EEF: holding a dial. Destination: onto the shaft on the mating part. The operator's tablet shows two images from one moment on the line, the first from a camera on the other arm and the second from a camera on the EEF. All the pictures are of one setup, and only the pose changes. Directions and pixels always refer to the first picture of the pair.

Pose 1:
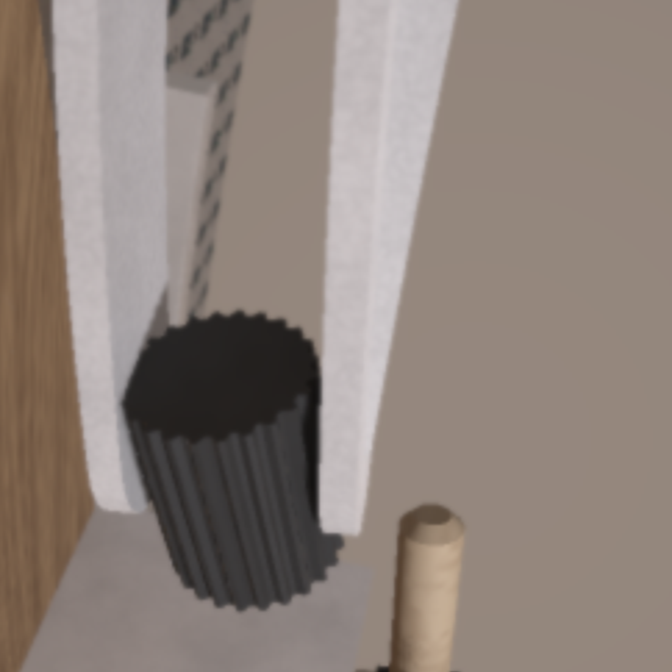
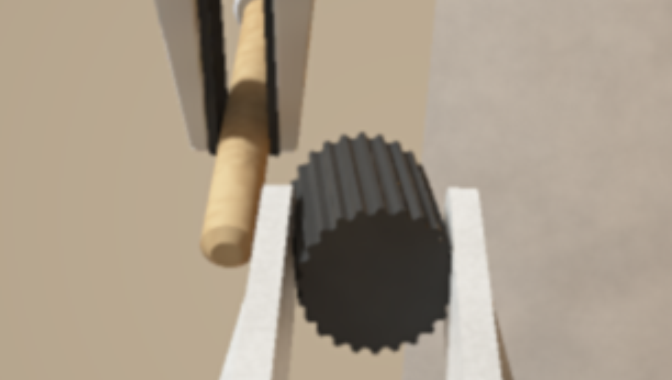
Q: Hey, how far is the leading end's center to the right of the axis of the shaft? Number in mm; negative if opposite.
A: -20
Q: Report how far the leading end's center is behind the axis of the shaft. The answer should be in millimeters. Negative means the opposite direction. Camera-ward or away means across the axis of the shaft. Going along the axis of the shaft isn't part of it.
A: -10
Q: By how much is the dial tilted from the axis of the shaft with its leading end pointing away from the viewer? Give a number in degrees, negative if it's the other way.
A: 13
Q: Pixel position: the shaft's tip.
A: (432, 514)

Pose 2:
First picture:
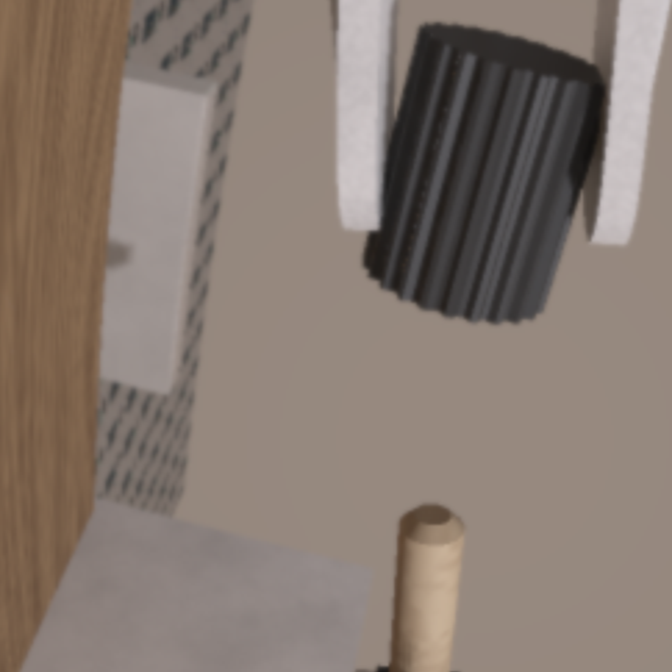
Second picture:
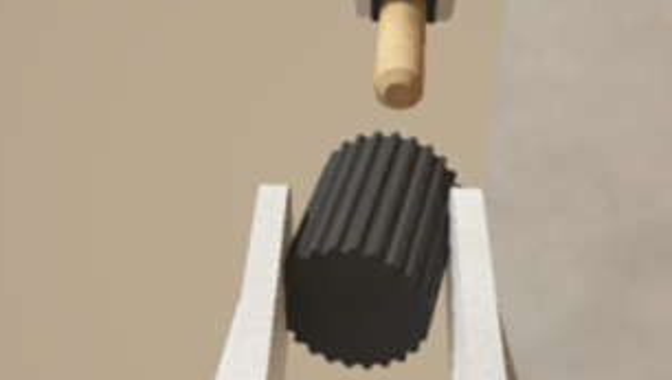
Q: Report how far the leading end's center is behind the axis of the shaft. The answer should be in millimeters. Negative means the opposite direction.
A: -4
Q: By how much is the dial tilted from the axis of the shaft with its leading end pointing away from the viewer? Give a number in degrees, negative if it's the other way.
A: 0
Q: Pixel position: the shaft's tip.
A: (432, 514)

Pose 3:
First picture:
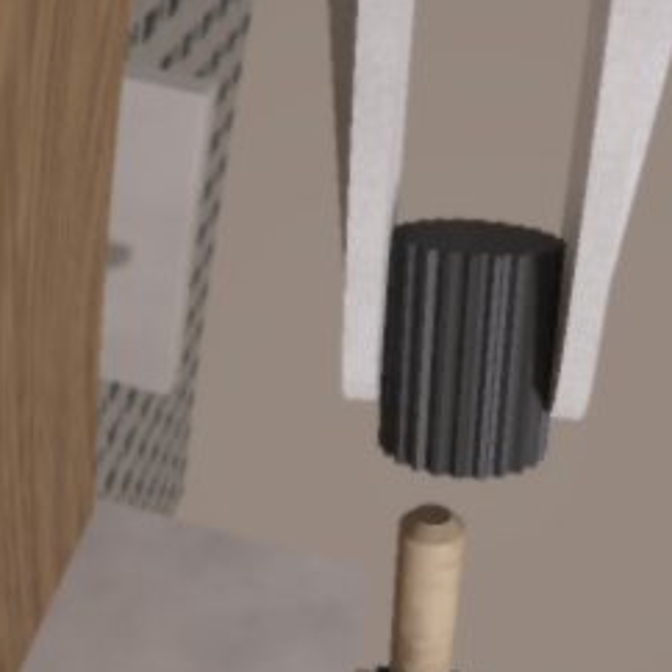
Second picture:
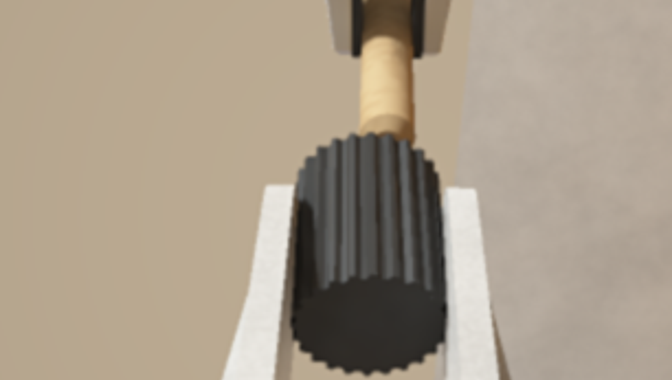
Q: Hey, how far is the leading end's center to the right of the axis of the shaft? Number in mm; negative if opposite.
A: 3
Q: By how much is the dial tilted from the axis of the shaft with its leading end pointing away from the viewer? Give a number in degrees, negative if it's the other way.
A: -8
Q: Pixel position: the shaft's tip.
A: (432, 514)

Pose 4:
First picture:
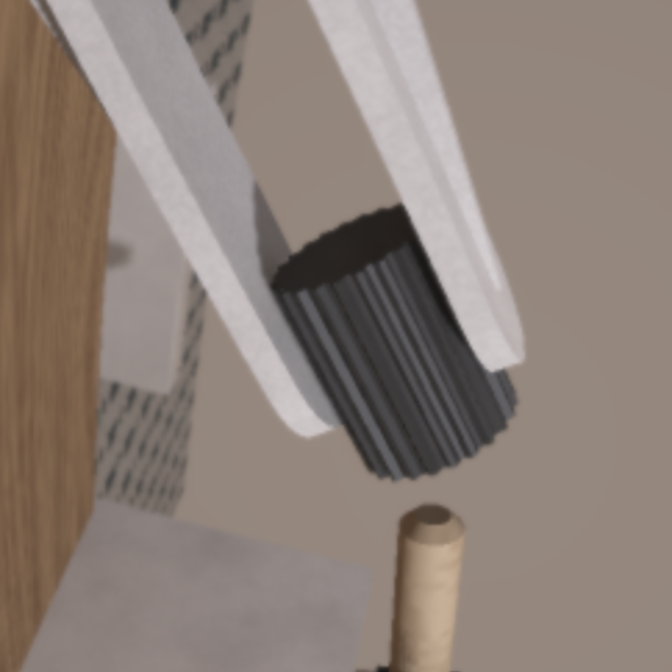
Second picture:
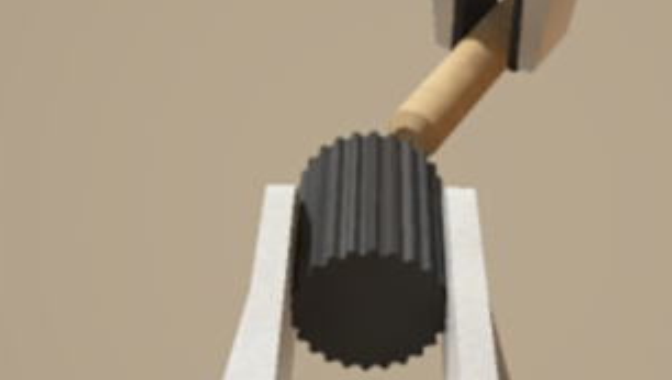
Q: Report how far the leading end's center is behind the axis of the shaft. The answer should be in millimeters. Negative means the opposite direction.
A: 1
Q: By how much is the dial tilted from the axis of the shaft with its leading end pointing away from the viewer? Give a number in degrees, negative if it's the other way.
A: 1
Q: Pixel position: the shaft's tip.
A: (432, 514)

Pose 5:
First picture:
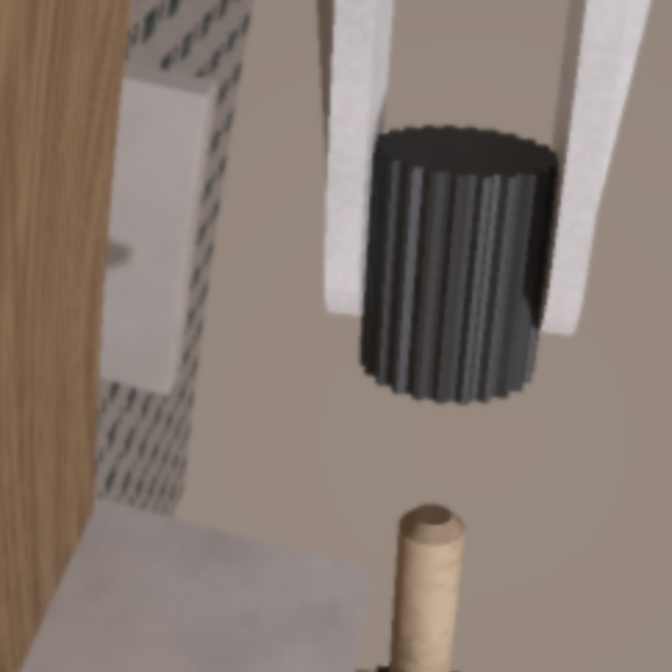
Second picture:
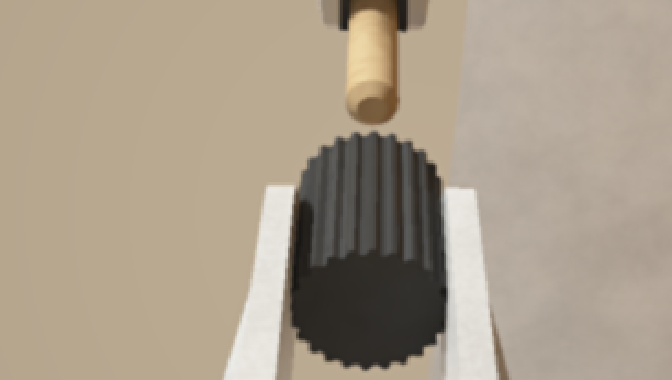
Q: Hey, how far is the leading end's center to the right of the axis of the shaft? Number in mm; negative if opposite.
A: 0
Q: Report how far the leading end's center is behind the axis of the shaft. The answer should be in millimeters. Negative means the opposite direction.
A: 0
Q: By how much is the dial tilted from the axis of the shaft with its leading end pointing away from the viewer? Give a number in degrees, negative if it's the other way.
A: 0
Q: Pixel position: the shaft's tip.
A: (432, 514)

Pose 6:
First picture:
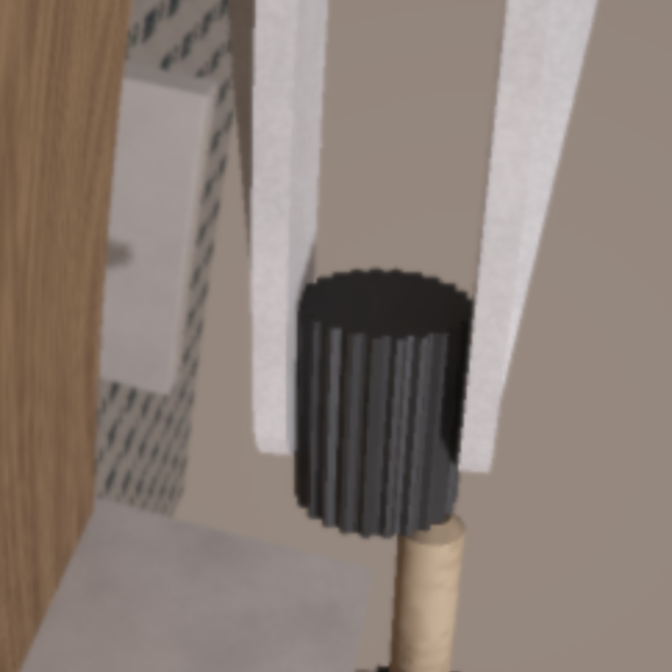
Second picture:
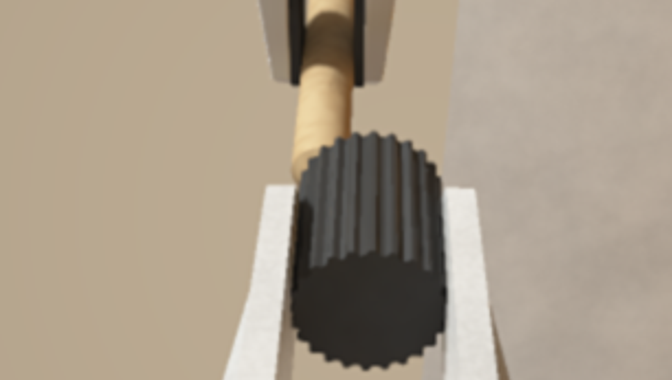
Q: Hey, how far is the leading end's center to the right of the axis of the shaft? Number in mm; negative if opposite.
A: -7
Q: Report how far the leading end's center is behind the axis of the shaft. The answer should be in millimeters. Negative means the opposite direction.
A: 0
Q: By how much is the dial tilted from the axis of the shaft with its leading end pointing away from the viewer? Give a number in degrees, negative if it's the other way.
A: 0
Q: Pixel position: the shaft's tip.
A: (432, 514)
